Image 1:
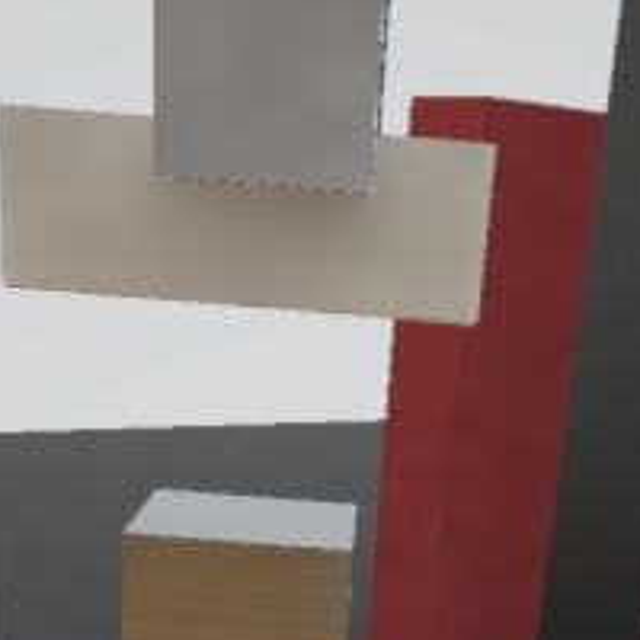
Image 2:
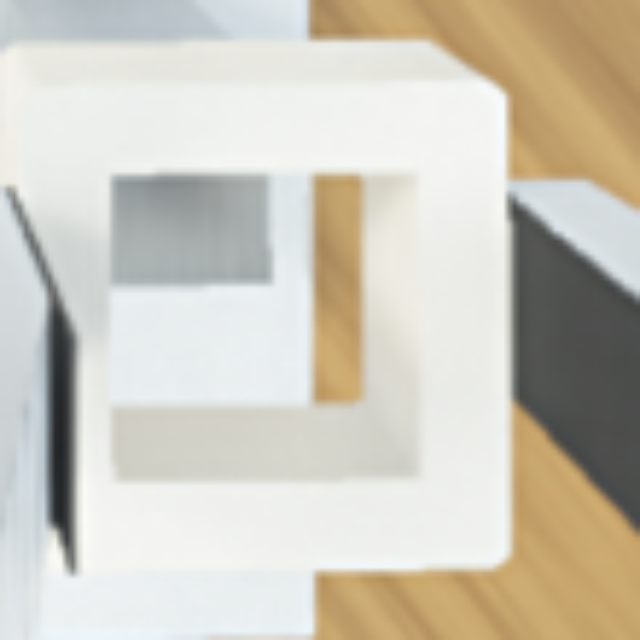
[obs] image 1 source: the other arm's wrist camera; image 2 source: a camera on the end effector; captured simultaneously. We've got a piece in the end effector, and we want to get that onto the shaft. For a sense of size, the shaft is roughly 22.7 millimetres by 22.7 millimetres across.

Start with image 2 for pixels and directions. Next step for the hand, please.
It's lined up and straight, so push it straight on.
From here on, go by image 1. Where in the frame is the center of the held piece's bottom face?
[257, 292]
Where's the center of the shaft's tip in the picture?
[247, 517]
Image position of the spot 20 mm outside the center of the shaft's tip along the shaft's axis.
[256, 317]
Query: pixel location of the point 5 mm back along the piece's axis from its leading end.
[260, 237]
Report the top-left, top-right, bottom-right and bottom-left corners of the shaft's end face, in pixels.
[157, 489], [356, 505], [352, 550], [122, 532]
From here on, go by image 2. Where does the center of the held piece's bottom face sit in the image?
[221, 262]
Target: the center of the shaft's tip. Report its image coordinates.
[165, 180]
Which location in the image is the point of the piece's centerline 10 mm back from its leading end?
[252, 307]
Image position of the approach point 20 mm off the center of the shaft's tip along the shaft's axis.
[214, 252]
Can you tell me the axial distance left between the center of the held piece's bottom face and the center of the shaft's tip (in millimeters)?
22.4 mm
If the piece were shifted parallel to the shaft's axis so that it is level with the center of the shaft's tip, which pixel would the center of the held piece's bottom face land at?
[165, 180]
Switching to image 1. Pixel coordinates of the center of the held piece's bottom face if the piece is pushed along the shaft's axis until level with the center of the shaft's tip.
[247, 517]
